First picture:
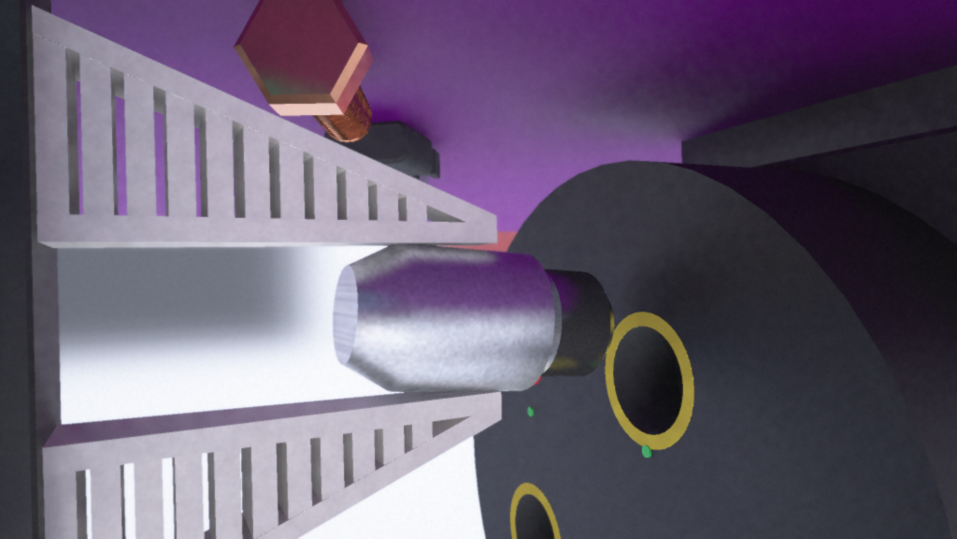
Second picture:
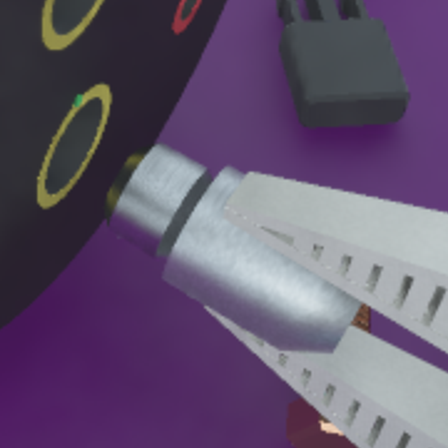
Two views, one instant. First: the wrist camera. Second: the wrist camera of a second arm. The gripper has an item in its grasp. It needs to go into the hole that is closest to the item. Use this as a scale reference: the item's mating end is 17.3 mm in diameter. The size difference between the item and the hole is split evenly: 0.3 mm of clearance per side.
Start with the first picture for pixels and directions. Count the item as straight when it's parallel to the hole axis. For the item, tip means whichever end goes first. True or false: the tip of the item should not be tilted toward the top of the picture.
False
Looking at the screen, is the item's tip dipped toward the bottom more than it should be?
Yes
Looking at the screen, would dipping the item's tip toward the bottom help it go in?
No
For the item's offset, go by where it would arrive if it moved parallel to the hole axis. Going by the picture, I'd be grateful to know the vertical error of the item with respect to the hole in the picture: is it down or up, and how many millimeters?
Up, 9.9 mm
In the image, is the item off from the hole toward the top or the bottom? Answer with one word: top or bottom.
top
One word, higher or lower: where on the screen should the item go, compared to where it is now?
lower
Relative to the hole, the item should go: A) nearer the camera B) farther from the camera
A
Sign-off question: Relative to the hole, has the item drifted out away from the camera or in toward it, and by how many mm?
Out away from the camera, 3.5 mm
